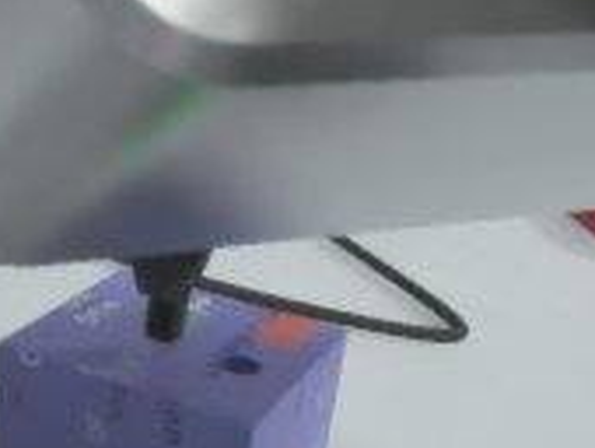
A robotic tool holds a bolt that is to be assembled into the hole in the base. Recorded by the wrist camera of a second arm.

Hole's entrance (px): (240, 364)
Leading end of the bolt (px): (162, 334)
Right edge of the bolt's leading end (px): (182, 338)
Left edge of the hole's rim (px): (218, 362)
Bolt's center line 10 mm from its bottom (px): (171, 287)
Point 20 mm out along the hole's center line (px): (254, 267)
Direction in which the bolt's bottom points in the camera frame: [-0.12, 0.89, 0.45]
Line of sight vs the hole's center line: 65°
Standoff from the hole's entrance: 4 mm
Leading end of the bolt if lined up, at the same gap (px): (242, 346)
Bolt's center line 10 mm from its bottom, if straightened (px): (168, 286)
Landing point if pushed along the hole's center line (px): (160, 353)
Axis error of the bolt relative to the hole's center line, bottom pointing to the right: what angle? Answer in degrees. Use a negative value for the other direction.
-3
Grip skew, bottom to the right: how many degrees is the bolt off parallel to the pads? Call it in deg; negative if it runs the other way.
-4
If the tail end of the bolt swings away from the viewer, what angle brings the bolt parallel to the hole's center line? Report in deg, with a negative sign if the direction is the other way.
1
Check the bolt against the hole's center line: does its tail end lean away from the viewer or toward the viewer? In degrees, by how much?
1° toward
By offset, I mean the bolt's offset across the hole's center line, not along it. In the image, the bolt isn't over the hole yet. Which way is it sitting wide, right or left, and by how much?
Left, 15 mm
